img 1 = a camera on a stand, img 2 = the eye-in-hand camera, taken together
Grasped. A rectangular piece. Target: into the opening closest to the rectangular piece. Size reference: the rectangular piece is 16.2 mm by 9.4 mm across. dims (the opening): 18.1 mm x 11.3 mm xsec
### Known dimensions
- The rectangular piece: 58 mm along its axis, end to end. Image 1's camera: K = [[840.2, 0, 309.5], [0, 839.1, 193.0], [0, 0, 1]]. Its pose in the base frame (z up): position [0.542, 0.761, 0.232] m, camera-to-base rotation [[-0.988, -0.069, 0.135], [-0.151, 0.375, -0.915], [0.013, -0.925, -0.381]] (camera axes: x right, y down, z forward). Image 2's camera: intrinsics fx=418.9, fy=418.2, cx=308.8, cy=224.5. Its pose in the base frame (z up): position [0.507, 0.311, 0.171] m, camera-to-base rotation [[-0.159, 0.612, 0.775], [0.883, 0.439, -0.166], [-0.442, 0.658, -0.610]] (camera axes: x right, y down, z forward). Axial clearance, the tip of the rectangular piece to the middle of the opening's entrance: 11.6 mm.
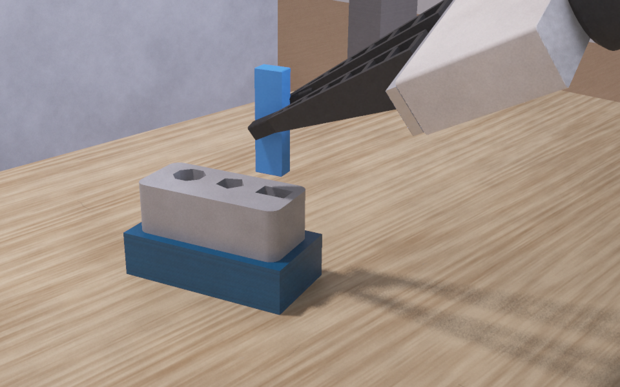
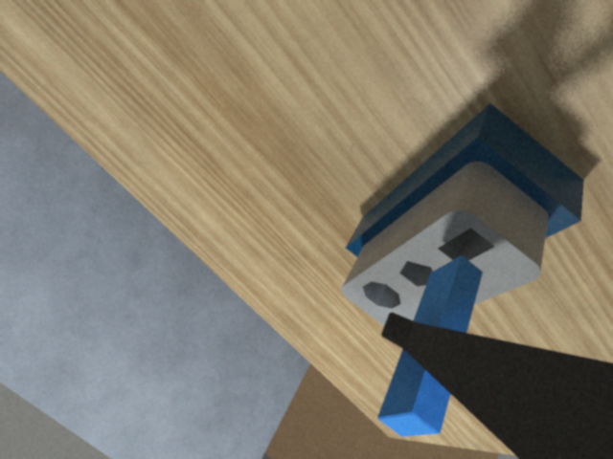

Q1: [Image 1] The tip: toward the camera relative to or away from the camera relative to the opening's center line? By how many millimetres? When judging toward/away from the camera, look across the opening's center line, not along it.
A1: Away, 0.4 mm
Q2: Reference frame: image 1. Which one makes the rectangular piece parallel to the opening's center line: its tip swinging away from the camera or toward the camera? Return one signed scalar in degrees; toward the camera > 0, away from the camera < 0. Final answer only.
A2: 0
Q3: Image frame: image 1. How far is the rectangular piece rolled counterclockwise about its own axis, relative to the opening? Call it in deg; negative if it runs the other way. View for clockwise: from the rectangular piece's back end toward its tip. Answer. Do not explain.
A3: 0
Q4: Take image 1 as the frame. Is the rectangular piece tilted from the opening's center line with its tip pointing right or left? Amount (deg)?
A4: 0°
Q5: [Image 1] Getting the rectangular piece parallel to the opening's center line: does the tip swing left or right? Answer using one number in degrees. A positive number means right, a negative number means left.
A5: 0
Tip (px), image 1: (272, 172)
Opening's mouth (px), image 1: (274, 192)
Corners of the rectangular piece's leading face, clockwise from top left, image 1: (256, 172), (264, 167), (288, 172), (281, 176)
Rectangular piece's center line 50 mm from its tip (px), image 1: (272, 82)
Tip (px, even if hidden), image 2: (456, 271)
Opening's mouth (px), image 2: (464, 247)
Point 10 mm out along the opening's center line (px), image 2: (458, 267)
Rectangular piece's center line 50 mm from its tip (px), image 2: (415, 398)
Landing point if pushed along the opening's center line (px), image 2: (463, 248)
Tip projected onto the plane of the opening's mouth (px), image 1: (272, 191)
